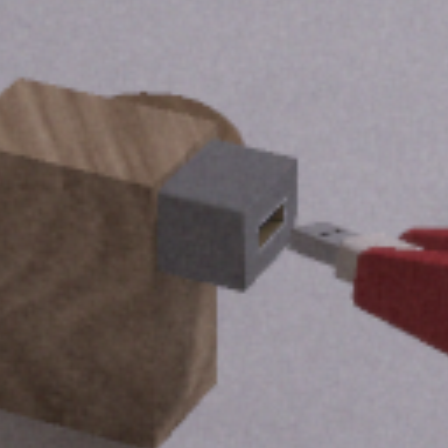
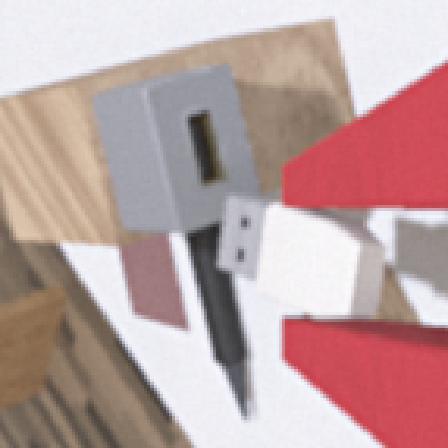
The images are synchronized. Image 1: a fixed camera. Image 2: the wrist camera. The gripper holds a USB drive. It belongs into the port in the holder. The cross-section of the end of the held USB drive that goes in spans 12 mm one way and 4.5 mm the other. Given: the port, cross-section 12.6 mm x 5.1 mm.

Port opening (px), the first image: (271, 225)
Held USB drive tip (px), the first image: (305, 234)
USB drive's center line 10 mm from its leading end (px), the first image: (347, 251)
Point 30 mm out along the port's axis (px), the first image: (408, 257)
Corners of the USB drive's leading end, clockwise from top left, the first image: (291, 227), (325, 220), (320, 242), (286, 249)
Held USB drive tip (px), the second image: (232, 230)
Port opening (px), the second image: (205, 147)
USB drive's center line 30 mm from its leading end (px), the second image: (359, 277)
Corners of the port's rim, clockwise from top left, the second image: (185, 115), (209, 108), (225, 178), (202, 186)
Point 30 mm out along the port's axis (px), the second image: (313, 142)
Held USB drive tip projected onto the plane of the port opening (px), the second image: (189, 228)
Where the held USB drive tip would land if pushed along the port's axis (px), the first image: (245, 220)
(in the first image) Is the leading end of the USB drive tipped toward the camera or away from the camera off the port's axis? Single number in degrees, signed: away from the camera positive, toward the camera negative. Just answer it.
+10
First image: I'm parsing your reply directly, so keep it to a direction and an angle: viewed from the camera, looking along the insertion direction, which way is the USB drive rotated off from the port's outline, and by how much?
clockwise 17°
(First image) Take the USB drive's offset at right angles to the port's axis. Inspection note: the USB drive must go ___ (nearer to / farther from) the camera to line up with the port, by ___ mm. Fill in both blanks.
Farther from, 14.2 mm
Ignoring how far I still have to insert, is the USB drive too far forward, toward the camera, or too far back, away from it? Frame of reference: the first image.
It's too far forward.
